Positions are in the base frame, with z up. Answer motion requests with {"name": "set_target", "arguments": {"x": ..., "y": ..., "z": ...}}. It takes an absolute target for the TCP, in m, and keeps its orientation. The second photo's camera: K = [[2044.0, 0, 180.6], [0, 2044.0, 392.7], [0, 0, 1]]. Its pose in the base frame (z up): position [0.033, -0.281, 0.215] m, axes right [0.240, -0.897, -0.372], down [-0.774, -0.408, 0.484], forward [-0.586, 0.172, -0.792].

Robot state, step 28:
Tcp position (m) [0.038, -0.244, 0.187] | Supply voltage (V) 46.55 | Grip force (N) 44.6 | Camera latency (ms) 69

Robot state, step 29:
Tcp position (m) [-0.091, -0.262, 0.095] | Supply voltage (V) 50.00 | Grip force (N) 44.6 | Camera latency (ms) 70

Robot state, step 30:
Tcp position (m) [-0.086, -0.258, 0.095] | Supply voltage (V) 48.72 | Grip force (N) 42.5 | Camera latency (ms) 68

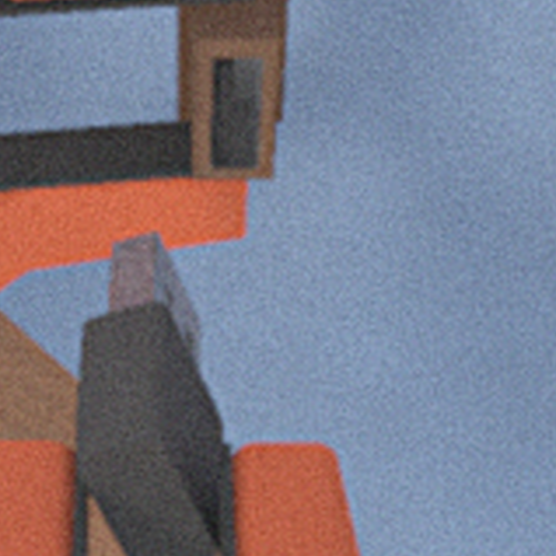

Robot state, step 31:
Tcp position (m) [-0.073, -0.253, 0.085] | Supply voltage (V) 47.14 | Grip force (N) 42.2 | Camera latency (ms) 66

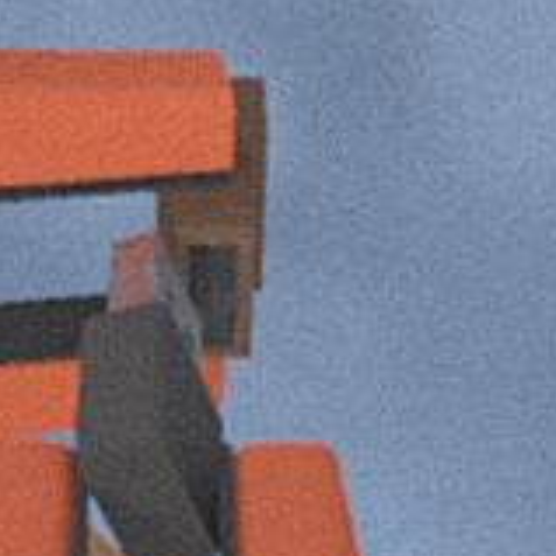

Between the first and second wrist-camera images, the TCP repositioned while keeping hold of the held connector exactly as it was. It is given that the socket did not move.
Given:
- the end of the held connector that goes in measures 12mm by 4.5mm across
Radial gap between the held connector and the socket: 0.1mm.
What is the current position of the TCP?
[-0.073, -0.253, 0.085]
